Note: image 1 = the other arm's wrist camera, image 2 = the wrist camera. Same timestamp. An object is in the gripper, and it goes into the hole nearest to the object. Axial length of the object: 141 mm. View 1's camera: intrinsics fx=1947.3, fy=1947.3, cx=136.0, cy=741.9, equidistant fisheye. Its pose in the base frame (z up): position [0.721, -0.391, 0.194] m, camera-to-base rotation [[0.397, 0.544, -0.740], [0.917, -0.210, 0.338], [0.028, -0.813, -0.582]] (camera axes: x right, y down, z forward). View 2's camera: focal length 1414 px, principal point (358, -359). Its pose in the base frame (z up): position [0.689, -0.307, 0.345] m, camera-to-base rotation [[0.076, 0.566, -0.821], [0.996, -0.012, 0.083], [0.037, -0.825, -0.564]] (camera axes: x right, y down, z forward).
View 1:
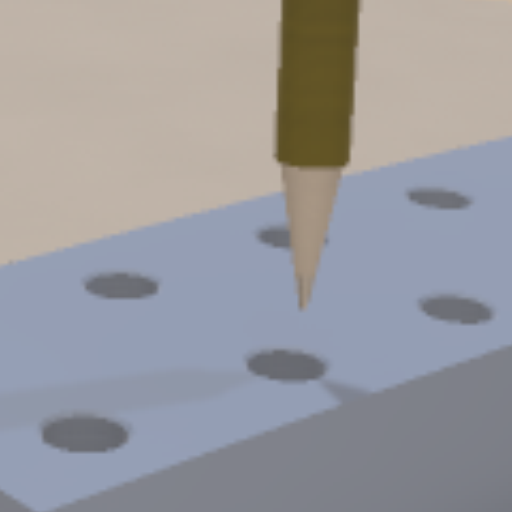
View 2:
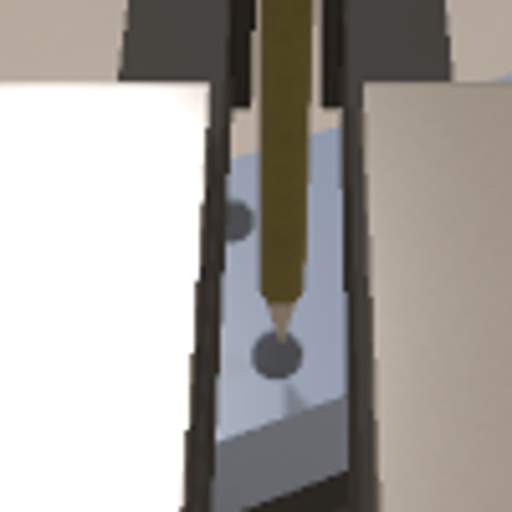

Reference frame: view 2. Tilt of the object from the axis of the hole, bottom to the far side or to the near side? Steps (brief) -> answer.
If it were straight, the object would be seen about 29° from end-on
It's seen about 31° from end-on
Its tail end leans 31 - 29 = 2° to the far side, so its bottom points to the near side
So: Near side
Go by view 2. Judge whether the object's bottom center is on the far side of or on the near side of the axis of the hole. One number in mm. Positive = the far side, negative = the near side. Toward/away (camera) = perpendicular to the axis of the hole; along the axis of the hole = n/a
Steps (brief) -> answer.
View 2: bottom at (280, 341), hole at (277, 354)
View 1: bottom at (303, 308), hole at (287, 362)
Let g be the gap along the axis, d the offset away from view 2's camera, and s the offset to the right in view 2
s ≈ 0.6 mm
In view 2 it looks 1.8 mm out along the axis: 0.48 g + 0.88 d = 1.8
In view 1 it looks 5.6 mm out along the axis: 0.91 g + 0.37 d + 0.18 s = 5.6
Solving: g = 6.7 mm, d = -1.6 mm
So: -1.6
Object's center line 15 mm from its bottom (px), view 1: (311, 167)
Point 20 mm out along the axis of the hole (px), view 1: (299, 179)
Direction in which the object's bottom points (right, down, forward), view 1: [-0.02, 0.83, 0.56]
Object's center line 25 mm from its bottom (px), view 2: (282, 249)
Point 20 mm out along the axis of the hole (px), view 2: (277, 286)
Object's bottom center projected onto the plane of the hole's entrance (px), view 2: (280, 363)
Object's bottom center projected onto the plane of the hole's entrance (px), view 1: (298, 368)
